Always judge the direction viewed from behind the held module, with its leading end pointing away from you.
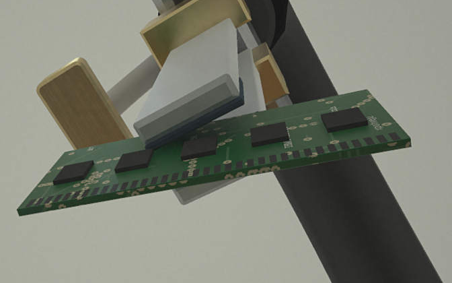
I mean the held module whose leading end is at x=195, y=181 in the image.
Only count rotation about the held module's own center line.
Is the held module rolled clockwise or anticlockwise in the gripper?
Anticlockwise
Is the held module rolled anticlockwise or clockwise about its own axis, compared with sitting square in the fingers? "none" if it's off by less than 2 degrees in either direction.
Anticlockwise
